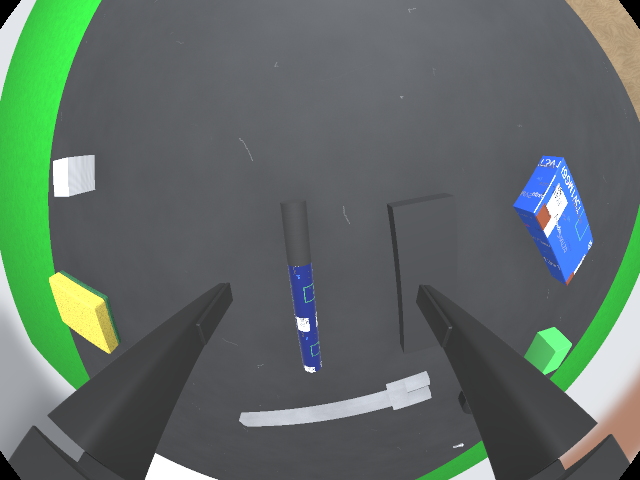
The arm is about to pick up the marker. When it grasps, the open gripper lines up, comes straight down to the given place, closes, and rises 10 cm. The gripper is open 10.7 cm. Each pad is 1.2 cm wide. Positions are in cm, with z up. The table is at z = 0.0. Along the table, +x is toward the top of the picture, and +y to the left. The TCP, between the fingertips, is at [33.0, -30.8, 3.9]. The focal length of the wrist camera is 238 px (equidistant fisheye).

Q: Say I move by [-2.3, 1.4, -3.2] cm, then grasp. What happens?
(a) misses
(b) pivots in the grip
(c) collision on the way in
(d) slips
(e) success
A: e
